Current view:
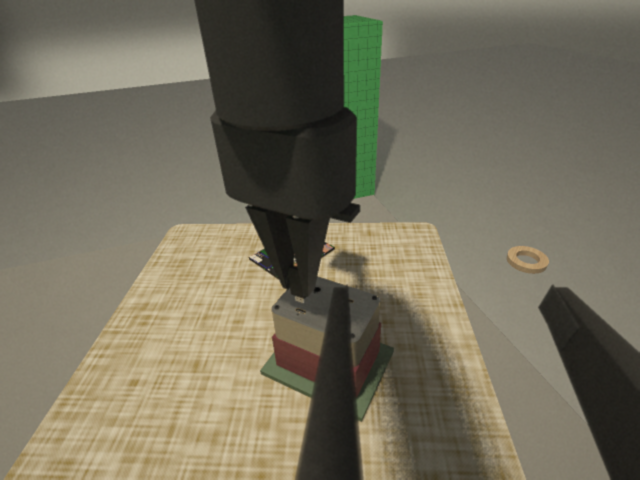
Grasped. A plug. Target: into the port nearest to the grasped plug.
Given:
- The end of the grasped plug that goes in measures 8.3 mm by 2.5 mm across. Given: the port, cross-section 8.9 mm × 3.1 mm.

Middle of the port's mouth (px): [300, 310]
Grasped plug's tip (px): [300, 300]
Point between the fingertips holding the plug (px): [298, 289]
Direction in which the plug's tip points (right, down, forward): [0.07, 0.80, 0.60]
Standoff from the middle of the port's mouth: 0.0109 m
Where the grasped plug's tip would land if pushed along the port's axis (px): [301, 310]
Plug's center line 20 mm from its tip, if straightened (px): [298, 282]
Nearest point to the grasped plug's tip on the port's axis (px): [299, 301]
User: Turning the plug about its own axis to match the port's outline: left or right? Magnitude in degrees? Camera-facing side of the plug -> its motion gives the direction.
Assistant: Hard to tell from this view: somewhere between 8° left and 24° right. A closer look or another angle would help.
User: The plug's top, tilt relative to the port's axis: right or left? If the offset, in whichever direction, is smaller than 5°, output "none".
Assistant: none
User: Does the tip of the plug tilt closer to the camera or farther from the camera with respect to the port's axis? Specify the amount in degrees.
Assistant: 1° farther
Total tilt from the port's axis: 2°
